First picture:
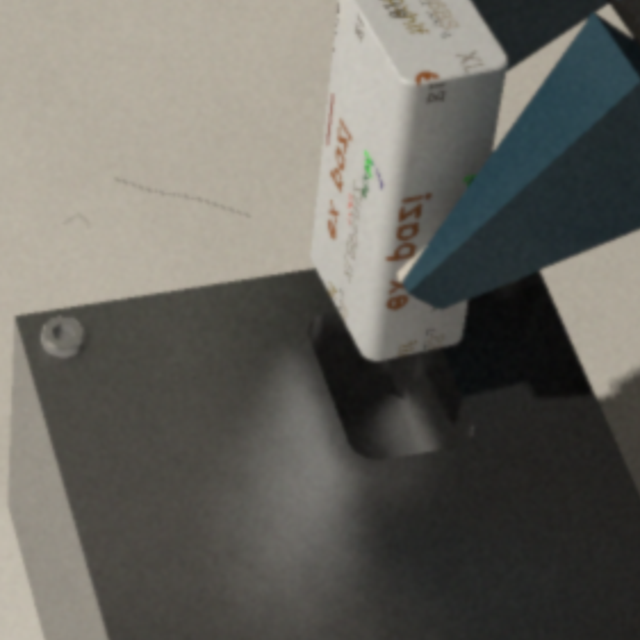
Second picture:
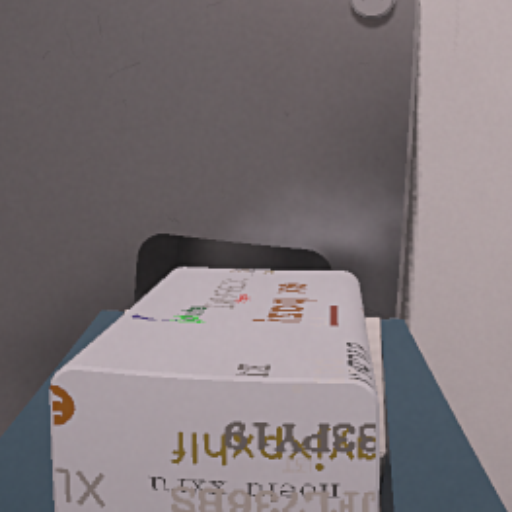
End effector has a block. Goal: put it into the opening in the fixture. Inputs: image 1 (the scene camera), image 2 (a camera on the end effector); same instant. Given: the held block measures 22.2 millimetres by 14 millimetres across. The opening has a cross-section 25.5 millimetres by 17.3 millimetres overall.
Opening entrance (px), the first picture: (389, 378)
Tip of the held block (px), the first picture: (385, 296)
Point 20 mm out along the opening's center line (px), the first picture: (409, 284)
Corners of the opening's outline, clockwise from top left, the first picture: (301, 317), (421, 297), (480, 442), (356, 464)
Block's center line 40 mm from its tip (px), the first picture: (416, 66)
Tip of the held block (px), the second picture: (262, 326)
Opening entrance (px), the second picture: (230, 306)
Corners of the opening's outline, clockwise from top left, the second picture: (139, 230), (335, 251), (325, 380), (130, 354)
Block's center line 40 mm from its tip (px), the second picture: (224, 435)
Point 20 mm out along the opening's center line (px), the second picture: (192, 338)
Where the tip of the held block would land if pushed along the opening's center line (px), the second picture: (277, 310)
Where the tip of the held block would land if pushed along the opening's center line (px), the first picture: (375, 345)

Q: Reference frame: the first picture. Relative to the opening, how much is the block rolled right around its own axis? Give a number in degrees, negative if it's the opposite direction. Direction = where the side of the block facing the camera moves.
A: 3.9

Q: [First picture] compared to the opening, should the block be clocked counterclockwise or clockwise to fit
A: clockwise

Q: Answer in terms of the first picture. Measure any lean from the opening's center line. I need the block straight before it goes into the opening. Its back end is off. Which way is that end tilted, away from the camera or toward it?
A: Away from the camera.

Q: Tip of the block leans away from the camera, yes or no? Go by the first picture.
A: No

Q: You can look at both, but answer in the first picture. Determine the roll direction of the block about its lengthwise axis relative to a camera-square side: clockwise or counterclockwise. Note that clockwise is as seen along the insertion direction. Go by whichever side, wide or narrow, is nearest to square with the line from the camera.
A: Counterclockwise

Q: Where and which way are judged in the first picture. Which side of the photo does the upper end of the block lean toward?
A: The left.

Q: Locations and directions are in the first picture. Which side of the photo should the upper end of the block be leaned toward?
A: The right.

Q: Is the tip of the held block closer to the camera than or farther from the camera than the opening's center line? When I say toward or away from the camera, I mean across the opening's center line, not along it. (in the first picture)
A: Farther

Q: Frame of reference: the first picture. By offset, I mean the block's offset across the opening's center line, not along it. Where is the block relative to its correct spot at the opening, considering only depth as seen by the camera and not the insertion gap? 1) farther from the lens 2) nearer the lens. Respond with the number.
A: 1
